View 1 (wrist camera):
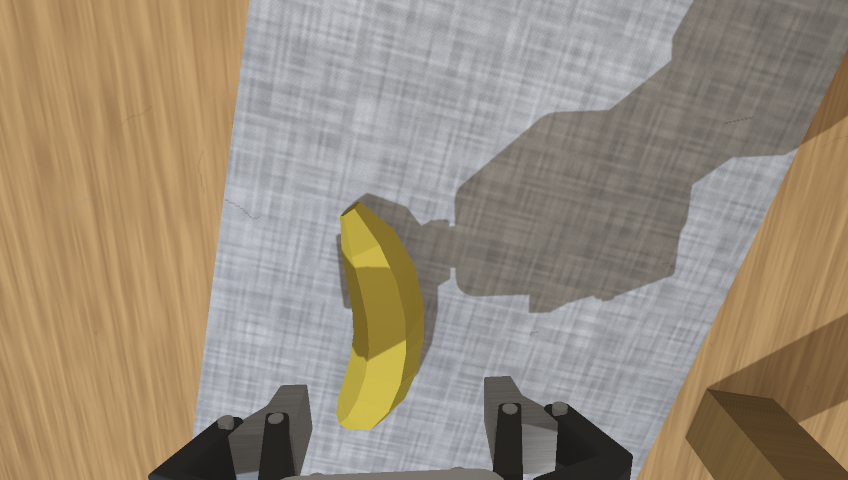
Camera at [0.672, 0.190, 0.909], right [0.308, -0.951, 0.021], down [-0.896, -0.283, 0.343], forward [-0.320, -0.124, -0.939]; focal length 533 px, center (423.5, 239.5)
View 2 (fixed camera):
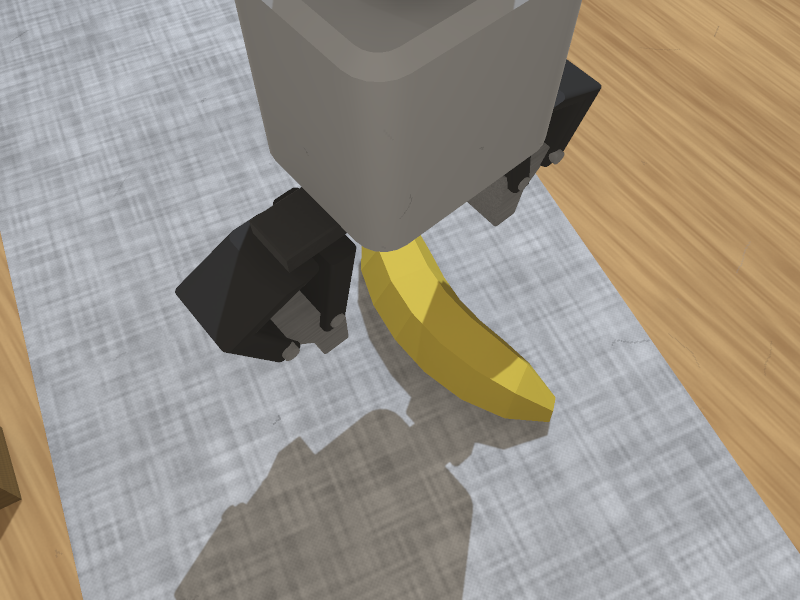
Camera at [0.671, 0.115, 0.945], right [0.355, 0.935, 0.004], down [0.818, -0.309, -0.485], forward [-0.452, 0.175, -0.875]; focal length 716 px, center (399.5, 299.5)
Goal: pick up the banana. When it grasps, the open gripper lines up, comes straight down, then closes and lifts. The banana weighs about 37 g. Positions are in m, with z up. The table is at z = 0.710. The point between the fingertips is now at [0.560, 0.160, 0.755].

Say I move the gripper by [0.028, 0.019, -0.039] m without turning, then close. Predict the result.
It's held firmly, and lifts cleanly.

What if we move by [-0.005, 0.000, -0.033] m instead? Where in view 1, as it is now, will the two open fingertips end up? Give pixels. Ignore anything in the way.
[321, 365] and [468, 359]

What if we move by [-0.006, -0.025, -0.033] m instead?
[381, 383] and [526, 377]

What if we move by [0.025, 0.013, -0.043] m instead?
[313, 283] and [462, 277]

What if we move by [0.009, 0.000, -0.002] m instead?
[317, 382] and [492, 375]

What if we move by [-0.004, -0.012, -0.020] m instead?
[347, 389] and [503, 382]
